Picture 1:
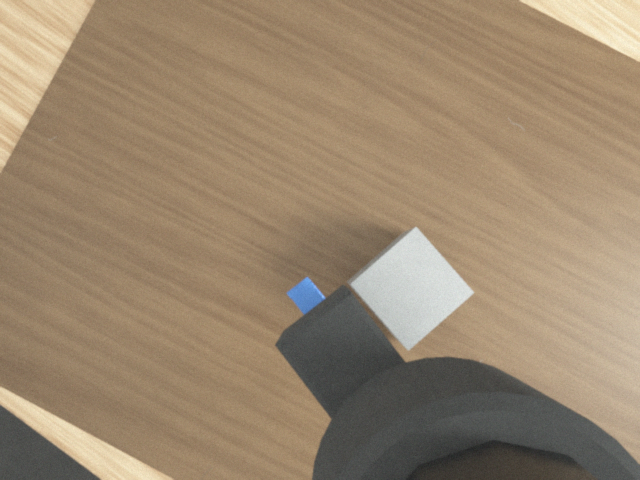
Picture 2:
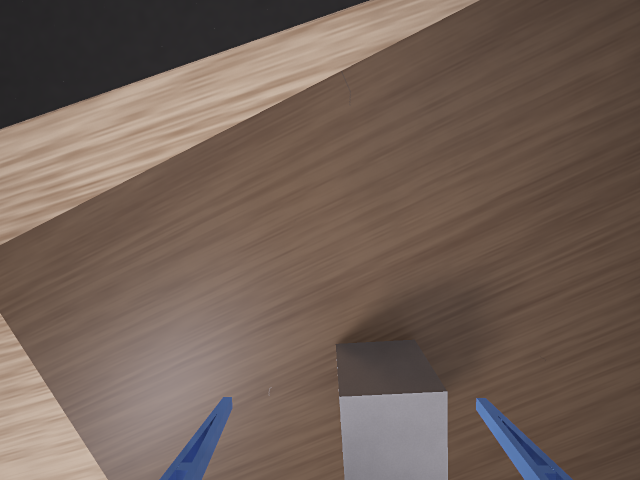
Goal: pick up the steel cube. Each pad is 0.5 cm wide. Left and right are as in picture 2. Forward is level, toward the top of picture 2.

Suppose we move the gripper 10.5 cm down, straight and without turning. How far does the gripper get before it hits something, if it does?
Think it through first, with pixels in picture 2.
Path of the gripper's tip: (353, 403) to (339, 304)
Height above the table: 8.8 cm to -1.8 cm
After 8.9 cm, a finger hits the table at (409, 316).
Answer: About 8.9 cm
